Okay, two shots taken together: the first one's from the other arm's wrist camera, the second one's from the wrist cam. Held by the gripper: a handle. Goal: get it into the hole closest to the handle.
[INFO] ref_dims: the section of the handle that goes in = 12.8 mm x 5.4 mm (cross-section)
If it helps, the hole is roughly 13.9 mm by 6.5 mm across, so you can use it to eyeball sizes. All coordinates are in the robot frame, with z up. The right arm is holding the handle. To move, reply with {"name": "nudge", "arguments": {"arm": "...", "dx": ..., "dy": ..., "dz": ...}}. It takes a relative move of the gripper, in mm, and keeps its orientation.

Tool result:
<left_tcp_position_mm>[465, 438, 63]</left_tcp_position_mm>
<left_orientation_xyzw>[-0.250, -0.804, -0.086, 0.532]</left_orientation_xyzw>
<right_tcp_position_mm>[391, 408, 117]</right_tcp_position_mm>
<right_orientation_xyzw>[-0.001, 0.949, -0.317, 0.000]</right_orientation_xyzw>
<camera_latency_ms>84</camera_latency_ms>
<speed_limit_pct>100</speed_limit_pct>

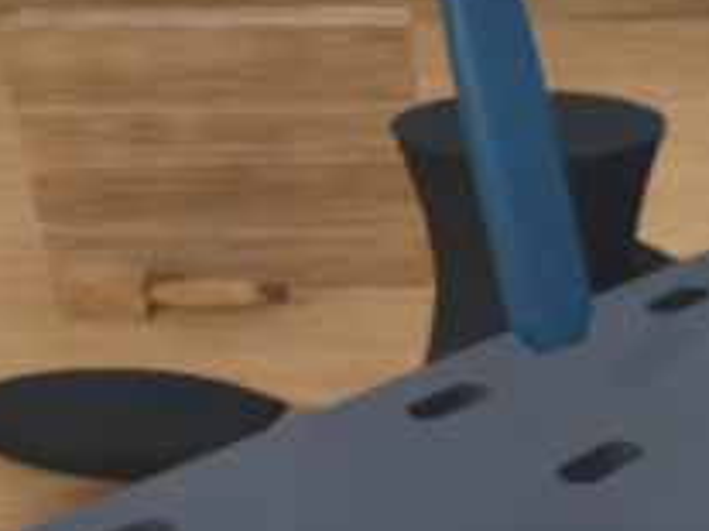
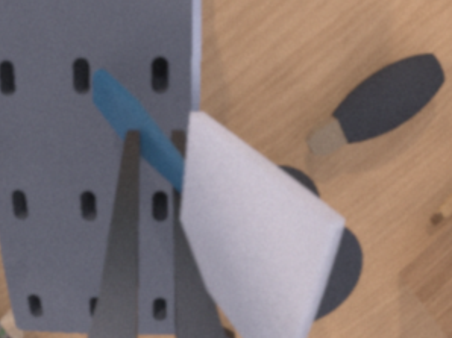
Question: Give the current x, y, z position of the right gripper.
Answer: [391, 408, 117]
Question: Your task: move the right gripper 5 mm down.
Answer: {"name": "nudge", "arguments": {"arm": "right", "dx": 0, "dy": 0, "dz": -5}}
